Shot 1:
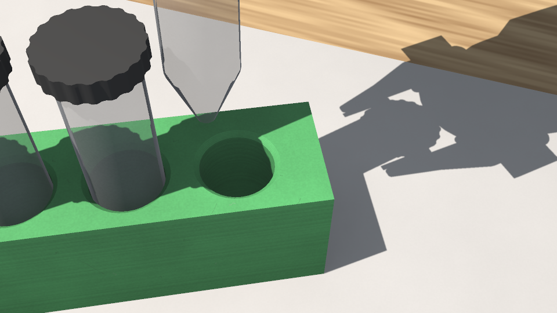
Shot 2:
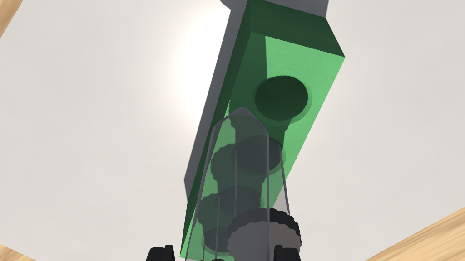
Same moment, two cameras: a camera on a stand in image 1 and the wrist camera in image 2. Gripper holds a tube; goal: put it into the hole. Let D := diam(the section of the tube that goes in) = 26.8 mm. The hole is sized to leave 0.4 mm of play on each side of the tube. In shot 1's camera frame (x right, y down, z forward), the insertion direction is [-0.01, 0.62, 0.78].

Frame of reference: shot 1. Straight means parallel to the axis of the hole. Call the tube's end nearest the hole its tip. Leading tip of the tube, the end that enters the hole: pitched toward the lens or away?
Toward the lens
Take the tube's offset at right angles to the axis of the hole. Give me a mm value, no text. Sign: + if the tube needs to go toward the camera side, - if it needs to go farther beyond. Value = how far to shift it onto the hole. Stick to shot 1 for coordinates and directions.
18.2
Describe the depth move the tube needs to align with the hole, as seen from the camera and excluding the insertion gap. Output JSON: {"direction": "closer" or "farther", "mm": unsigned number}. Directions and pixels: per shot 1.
{"direction": "closer", "mm": 18.2}
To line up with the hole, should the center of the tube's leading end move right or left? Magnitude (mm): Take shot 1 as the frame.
right, 9.5 mm
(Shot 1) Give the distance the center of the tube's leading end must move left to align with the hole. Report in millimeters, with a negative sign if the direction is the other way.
-9.5
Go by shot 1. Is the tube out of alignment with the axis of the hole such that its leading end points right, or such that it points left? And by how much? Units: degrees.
left, 1°
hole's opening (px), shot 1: [236, 162]
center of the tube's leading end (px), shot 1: [206, 116]
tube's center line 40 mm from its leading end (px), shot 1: [199, 27]
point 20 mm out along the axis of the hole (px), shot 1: [234, 126]
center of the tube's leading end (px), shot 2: [242, 112]
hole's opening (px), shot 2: [281, 100]
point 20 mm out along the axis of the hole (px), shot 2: [285, 123]
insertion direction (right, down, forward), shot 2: [0.01, -0.59, 0.81]
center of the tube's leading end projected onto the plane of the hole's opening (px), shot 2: [242, 106]
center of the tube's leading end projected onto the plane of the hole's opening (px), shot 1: [207, 127]
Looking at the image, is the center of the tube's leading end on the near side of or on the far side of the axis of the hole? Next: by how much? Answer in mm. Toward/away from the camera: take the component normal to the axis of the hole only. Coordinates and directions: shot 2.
far side, 1.1 mm
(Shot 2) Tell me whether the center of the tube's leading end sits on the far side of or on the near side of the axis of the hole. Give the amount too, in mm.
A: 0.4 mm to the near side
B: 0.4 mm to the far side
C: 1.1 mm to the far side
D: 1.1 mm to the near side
C
